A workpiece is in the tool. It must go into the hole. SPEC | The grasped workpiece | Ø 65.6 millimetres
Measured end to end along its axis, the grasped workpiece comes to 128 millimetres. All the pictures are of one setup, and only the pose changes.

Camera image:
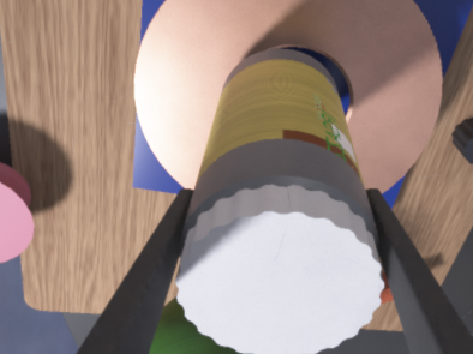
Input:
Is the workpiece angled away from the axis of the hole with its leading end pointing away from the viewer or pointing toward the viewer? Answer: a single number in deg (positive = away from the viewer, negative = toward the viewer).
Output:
0.0
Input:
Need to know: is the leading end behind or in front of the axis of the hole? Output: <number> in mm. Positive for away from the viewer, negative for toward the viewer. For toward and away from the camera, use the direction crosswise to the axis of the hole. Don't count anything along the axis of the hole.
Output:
-4
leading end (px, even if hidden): x=279, y=103

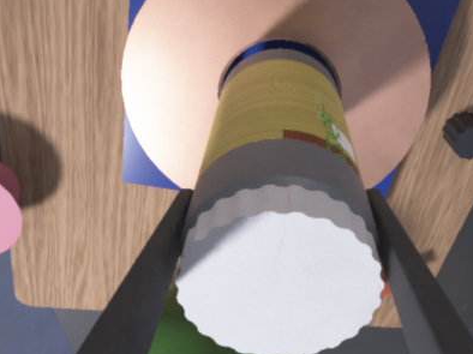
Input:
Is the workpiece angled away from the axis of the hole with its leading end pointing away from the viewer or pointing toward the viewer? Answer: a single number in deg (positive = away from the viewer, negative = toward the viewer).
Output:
0.0
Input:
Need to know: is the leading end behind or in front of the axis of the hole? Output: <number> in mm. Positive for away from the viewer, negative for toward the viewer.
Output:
0
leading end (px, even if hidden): x=279, y=103

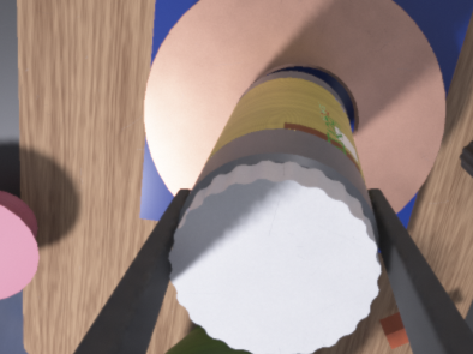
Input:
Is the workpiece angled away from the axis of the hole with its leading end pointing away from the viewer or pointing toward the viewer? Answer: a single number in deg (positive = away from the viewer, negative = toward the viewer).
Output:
+1.4
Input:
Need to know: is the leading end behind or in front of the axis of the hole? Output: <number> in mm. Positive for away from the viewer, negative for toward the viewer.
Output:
-1
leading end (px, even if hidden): x=290, y=126

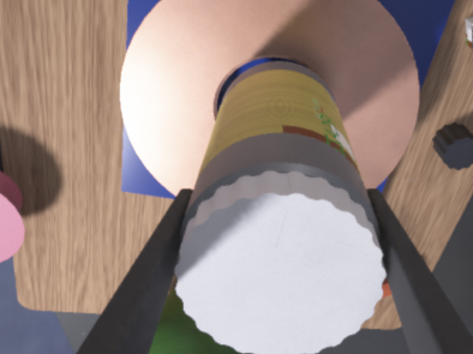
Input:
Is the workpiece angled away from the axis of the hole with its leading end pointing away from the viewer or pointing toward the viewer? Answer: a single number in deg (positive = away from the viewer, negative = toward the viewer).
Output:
+5.9
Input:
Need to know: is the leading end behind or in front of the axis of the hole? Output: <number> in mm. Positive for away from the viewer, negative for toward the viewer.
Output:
-4
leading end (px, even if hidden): x=278, y=116

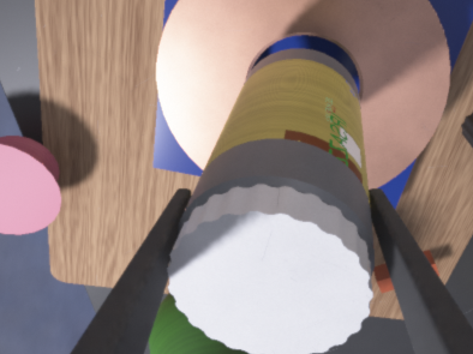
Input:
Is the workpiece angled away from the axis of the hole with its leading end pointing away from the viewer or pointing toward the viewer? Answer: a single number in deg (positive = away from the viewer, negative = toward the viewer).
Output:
-0.2
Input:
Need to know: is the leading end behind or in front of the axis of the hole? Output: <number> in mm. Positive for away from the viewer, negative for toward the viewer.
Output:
-2
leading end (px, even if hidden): x=299, y=103

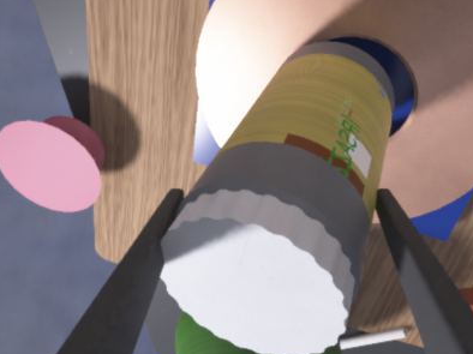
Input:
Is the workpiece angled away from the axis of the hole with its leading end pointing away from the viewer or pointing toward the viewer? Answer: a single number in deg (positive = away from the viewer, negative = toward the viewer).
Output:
-3.2
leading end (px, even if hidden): x=332, y=96

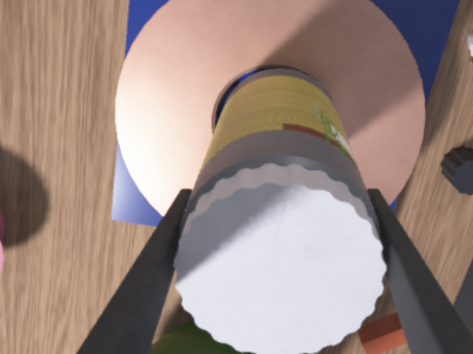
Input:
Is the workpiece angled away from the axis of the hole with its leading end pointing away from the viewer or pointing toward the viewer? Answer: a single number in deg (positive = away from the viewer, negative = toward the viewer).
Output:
0.0
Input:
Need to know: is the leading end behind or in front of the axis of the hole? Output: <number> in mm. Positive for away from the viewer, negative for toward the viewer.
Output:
-1
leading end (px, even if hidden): x=279, y=123

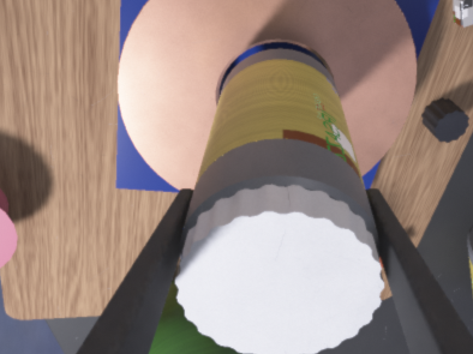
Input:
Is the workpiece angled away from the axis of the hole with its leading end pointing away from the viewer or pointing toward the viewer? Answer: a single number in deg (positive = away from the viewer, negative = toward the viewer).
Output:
+4.0
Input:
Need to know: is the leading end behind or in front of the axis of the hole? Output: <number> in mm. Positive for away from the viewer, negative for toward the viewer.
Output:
-4
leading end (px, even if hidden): x=279, y=103
